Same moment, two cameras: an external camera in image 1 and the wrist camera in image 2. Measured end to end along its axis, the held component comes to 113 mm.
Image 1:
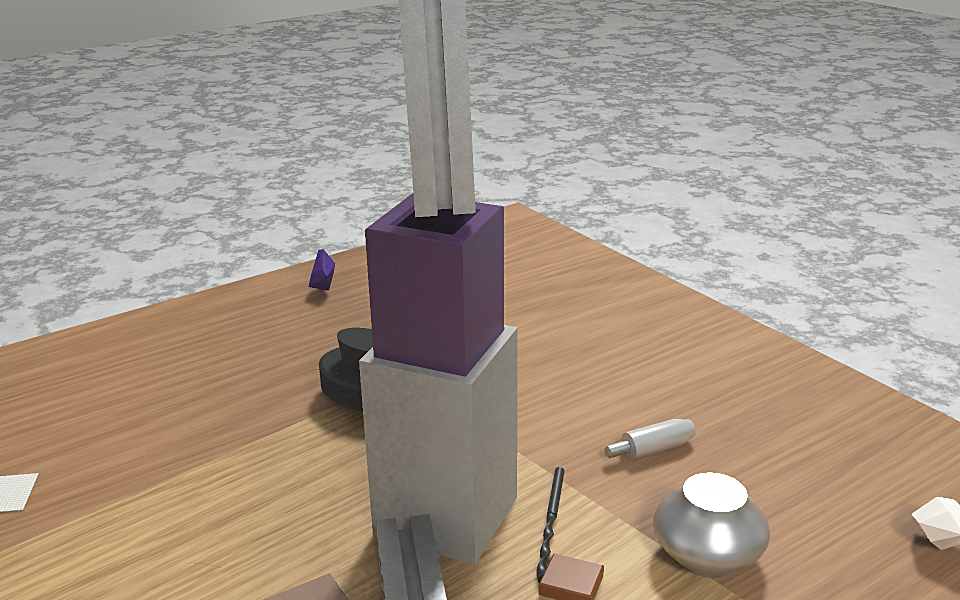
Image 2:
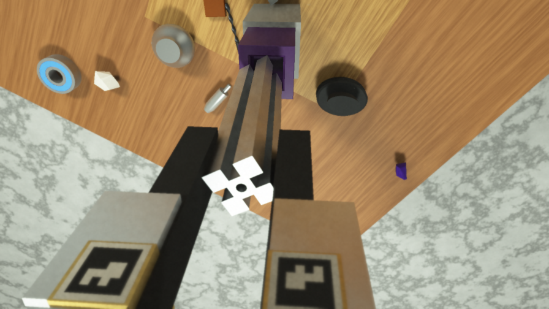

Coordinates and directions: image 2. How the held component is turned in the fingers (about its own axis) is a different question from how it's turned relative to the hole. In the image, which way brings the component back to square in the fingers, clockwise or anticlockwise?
clockwise
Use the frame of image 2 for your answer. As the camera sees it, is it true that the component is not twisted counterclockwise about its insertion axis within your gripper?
No
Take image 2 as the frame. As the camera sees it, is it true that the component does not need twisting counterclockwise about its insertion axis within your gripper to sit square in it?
Yes
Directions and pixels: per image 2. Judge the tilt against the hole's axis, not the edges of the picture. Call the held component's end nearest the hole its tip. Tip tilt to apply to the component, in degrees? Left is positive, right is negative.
-2°
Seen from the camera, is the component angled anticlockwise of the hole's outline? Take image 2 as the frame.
Yes
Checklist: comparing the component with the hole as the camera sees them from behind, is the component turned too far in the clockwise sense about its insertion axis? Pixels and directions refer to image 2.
No
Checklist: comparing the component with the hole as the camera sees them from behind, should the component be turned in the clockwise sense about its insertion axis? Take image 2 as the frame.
Yes
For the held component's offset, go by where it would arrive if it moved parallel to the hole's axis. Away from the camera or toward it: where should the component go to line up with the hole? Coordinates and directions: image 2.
Toward it
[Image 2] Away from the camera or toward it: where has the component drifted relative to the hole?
Away from it
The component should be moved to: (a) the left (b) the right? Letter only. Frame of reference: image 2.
b
